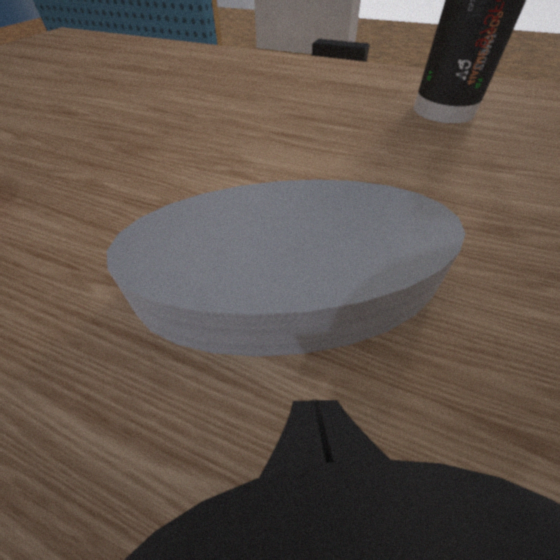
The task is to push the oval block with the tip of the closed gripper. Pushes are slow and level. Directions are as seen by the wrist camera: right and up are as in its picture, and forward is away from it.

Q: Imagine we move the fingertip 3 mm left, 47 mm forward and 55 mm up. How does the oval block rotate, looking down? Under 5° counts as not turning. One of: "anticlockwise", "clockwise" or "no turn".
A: no turn

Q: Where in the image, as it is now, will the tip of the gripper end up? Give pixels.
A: (295, 259)

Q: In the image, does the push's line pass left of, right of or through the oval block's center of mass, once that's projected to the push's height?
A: Through it

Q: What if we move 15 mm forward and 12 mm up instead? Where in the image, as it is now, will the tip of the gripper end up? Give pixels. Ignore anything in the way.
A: (310, 372)

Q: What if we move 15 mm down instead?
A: (314, 471)

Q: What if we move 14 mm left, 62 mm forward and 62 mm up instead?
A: (273, 247)
